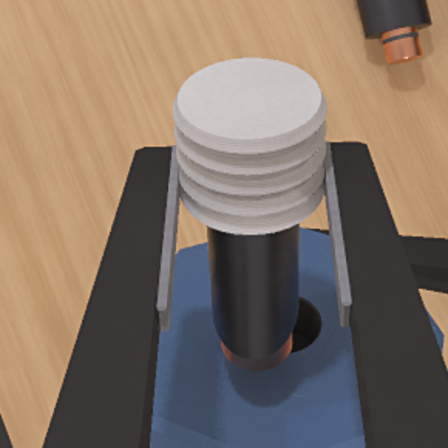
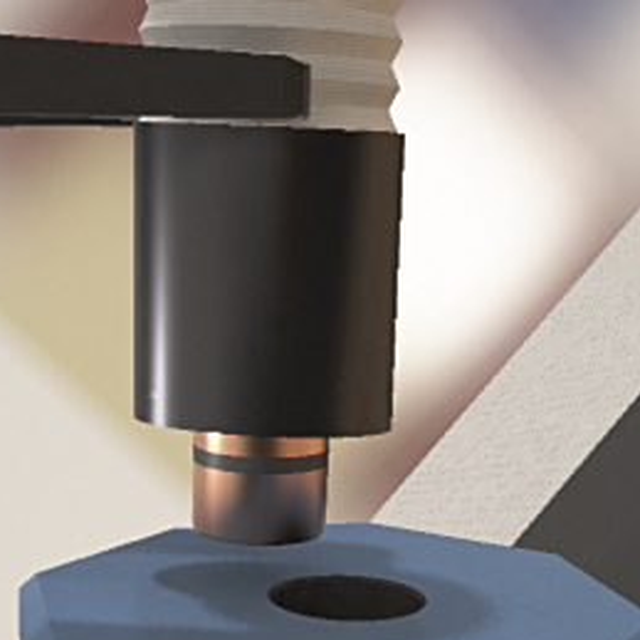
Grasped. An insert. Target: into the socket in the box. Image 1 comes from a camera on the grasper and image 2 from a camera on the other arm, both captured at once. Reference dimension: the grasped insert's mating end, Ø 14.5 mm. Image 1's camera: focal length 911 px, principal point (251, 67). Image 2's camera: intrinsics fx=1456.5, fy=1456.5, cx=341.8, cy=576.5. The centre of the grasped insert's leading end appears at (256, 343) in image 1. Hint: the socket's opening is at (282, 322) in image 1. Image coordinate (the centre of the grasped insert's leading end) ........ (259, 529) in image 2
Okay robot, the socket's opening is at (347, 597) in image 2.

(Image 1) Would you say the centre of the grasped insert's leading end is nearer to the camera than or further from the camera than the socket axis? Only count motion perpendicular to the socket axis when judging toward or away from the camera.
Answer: nearer
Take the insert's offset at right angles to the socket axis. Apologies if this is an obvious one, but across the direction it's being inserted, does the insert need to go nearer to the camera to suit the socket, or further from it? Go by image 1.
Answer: further
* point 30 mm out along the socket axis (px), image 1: (282, 216)
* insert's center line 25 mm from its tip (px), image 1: (254, 252)
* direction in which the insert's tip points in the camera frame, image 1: [0.02, 0.84, 0.54]
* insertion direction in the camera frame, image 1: [0.02, 0.84, 0.54]
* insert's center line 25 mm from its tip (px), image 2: (265, 295)
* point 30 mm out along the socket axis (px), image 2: (359, 307)
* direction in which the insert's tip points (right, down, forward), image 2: [-0.04, 0.96, 0.27]
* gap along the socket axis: 5.3 mm
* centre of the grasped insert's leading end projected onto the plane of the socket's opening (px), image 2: (257, 577)
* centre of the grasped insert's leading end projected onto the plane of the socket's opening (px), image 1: (257, 361)
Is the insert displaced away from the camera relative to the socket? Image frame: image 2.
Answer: Yes
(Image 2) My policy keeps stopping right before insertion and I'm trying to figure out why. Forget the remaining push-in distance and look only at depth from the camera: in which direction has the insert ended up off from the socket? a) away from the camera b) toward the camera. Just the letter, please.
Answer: a
